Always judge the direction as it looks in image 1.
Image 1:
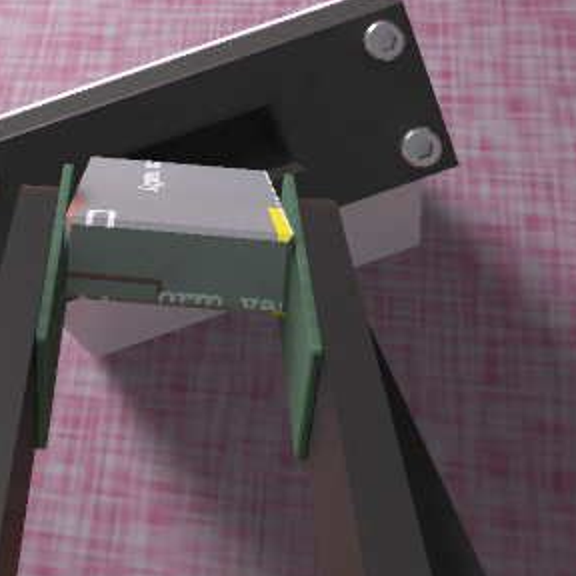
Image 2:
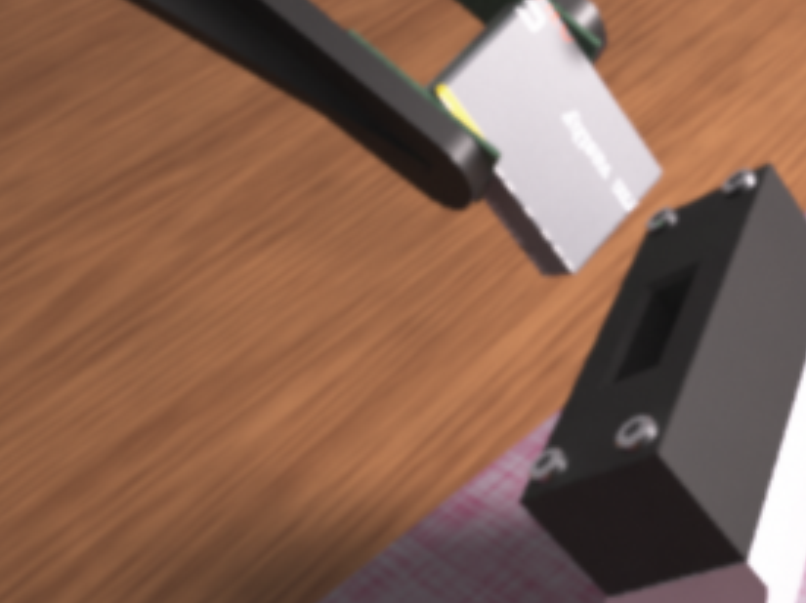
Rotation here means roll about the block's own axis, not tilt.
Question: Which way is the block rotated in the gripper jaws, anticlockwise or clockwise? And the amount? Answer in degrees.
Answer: 1.8 degrees clockwise
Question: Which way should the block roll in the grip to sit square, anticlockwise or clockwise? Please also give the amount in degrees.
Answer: 1.8 degrees anticlockwise
